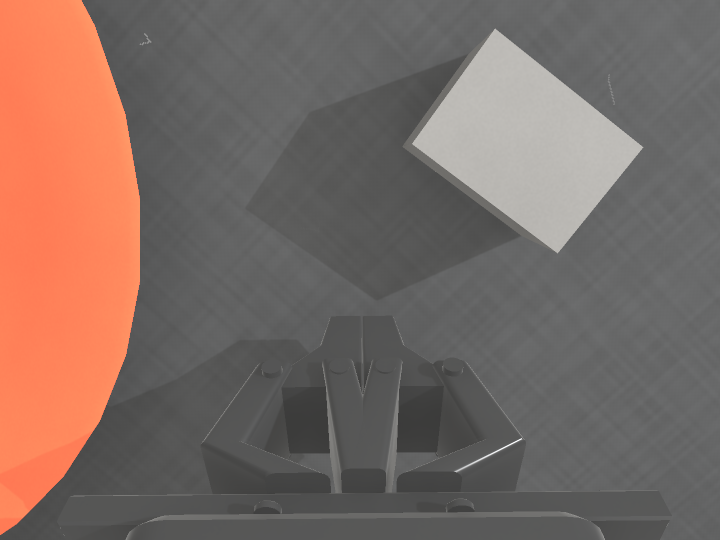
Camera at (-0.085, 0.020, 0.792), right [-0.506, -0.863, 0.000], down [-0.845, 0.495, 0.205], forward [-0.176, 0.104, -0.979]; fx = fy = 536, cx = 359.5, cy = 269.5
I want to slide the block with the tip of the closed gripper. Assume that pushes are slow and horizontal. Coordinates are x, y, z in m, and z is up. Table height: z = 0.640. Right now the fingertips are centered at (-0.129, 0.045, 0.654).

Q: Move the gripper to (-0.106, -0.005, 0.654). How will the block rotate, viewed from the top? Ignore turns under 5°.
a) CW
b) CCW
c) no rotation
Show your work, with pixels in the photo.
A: The push goes from (362, 348) to (486, 177).
In the photo, it goes mostly up.
The center of mass is at (510, 146).
The push's line passes through the center of mass.
Pushing up, through the center of mass, slides it with almost no turn.
Answer: c

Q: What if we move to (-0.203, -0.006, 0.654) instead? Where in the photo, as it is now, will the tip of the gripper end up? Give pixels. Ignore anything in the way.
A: (647, 474)

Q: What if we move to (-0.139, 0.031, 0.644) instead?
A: (423, 340)

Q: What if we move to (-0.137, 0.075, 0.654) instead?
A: (284, 421)
